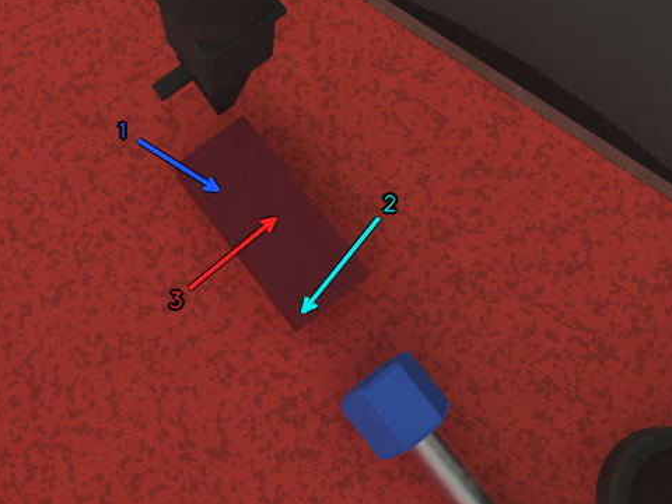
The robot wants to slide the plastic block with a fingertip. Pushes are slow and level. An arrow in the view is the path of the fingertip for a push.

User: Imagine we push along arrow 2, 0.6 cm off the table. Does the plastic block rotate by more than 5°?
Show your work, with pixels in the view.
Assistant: The push goes from (377, 219) to (303, 310).
In the view, it goes mostly down.
The center of mass is at (269, 224).
The push's line passes right of the center of mass.
Pushing down, right of the center of mass, turns it clockwise.
Answer: Yes
